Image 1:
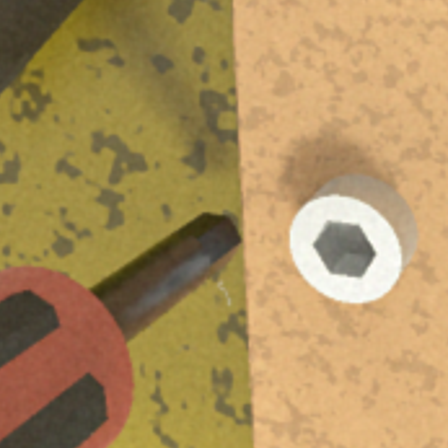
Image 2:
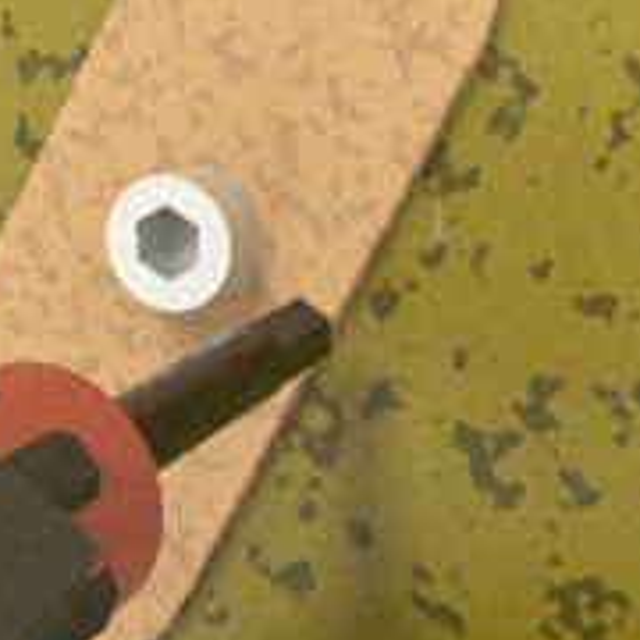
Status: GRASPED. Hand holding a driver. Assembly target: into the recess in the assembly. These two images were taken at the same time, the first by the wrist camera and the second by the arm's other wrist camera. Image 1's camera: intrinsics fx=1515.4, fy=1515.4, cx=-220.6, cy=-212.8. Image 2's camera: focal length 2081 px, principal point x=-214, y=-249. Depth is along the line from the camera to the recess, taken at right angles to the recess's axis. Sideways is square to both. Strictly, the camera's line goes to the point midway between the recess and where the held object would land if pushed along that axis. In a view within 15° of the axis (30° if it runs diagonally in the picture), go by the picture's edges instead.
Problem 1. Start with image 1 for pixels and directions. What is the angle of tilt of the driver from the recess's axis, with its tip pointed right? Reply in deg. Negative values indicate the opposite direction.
1
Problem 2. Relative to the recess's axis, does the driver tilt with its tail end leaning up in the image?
yes
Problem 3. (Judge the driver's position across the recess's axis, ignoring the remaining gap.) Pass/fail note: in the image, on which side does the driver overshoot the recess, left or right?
Left
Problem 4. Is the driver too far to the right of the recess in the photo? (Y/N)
N
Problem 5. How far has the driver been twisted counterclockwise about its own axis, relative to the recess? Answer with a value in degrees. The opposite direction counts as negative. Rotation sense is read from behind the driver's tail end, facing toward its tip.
-2
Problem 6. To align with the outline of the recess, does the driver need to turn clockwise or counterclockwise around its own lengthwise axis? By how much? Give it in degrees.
counterclockwise, 2°
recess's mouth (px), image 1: x=344, y=249
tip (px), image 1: x=217, y=236
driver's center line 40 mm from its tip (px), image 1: x=50, y=357
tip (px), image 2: x=302, y=331
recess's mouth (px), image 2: x=167, y=243
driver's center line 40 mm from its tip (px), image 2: x=57, y=483
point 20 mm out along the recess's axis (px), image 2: x=55, y=279
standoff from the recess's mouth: 0 mm
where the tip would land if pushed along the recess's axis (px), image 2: x=304, y=330
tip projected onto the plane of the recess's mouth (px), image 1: x=218, y=235
